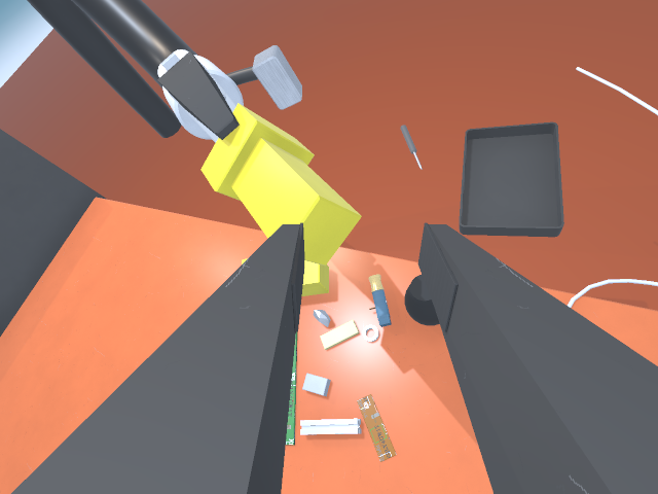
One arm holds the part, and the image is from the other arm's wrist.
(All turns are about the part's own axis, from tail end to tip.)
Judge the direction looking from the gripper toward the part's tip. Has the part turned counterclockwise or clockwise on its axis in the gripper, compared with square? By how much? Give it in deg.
Clockwise, 20 degrees
